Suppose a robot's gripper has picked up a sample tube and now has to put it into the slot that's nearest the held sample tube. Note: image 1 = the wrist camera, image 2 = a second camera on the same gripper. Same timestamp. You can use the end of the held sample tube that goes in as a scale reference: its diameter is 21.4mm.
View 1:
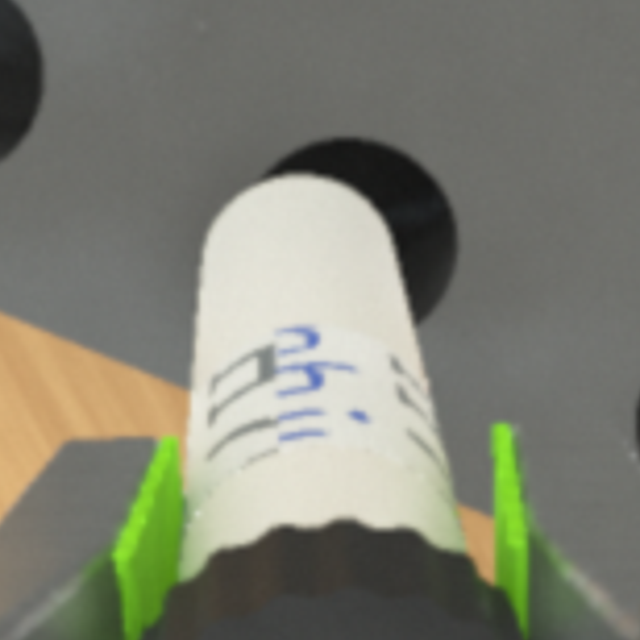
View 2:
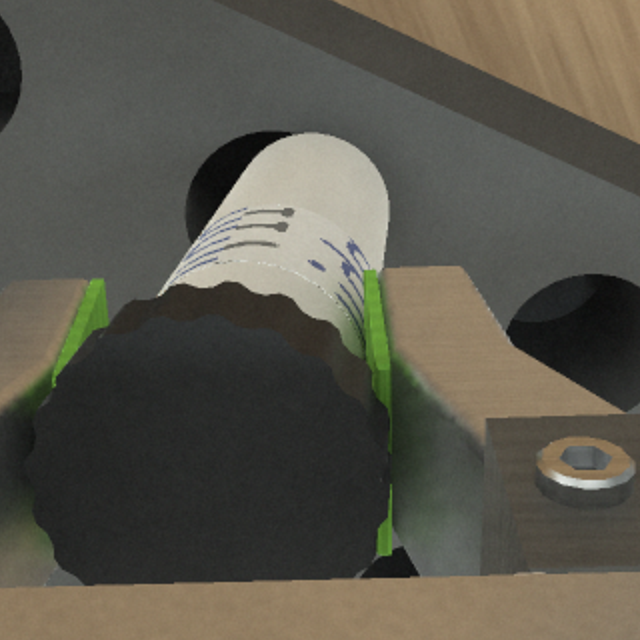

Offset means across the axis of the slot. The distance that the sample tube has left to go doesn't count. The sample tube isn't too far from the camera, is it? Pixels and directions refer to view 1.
Yes, it is.
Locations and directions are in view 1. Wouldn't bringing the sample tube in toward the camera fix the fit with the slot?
Yes
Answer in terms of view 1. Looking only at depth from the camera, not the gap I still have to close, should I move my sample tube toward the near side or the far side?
Toward the near side.
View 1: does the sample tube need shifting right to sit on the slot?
yes
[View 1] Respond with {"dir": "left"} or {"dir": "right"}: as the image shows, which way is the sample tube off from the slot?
{"dir": "left"}
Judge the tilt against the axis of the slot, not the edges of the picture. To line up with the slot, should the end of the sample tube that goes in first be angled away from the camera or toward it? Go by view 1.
away
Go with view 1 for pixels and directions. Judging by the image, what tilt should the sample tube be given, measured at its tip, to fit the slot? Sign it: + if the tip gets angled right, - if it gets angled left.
7°
